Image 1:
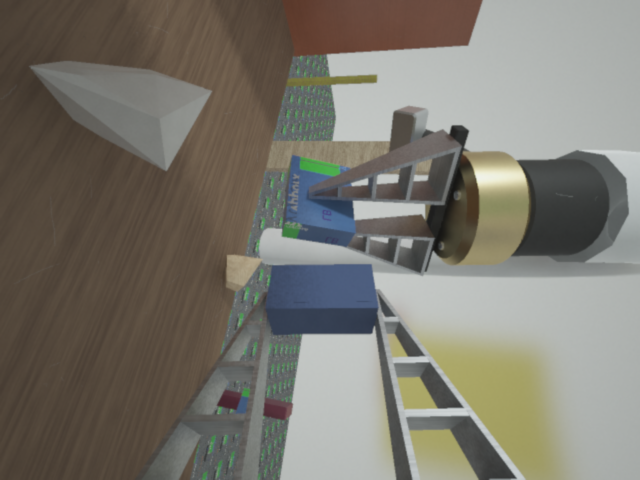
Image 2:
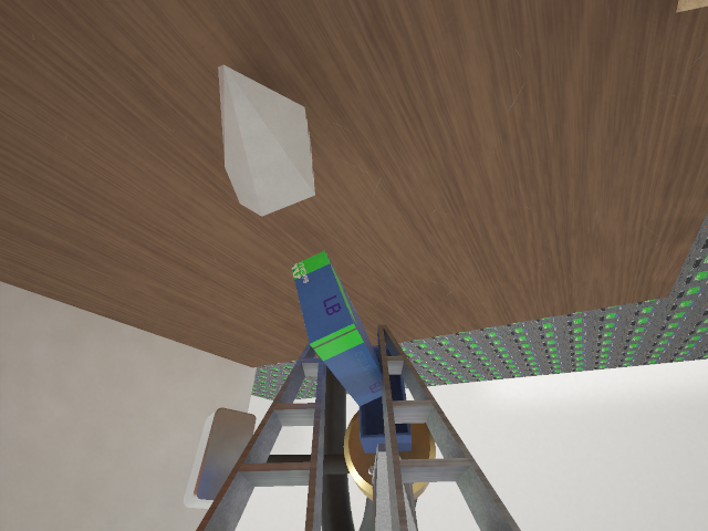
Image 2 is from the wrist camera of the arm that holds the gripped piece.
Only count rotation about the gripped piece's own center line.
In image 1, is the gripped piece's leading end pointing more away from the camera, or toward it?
toward
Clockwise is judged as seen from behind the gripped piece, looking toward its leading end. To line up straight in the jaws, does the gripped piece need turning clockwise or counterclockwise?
clockwise
